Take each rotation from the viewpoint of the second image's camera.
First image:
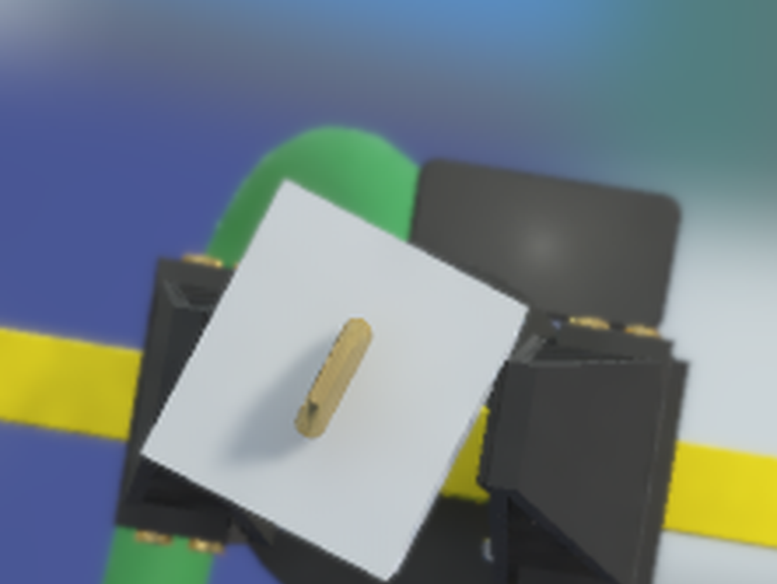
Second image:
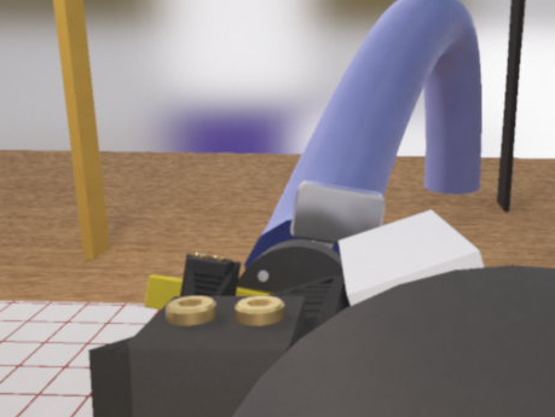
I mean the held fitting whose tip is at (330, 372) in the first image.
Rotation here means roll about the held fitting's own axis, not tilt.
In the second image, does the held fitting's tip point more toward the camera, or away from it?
away
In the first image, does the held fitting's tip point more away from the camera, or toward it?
toward
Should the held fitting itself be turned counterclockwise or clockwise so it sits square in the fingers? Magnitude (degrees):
clockwise, 18.1°
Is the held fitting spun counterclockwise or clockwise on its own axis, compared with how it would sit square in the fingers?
counterclockwise
